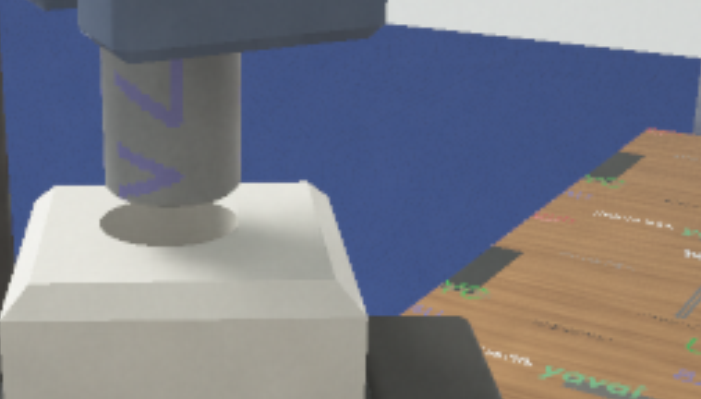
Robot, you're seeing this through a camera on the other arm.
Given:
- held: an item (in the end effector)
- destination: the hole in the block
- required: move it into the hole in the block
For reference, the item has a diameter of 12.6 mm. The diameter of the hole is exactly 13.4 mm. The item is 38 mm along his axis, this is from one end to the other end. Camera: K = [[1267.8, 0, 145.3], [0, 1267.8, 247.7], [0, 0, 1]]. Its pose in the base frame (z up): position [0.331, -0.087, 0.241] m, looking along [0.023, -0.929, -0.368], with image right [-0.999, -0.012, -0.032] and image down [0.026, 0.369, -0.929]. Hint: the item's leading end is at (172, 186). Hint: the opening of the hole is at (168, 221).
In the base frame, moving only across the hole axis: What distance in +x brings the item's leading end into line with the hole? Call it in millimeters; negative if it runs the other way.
0.4
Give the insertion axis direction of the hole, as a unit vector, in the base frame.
[0.01, 0.00, -1.00]
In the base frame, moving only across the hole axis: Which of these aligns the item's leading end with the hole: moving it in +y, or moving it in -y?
-y
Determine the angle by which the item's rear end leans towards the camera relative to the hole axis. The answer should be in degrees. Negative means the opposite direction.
0
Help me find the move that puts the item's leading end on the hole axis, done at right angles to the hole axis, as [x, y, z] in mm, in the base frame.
[0.4, -1.9, 0.0]
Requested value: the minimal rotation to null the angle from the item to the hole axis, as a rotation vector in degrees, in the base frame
[0, 0, 0]
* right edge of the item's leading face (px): (234, 185)
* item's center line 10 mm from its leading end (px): (170, 81)
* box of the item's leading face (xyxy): [111, 167, 234, 207]
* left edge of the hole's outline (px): (99, 222)
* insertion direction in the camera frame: [0.02, 0.93, 0.37]
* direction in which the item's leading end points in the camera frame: [0.02, 0.93, 0.37]
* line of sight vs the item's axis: 71°
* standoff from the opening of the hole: 4.2 mm
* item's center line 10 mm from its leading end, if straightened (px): (170, 81)
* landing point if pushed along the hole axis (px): (173, 228)
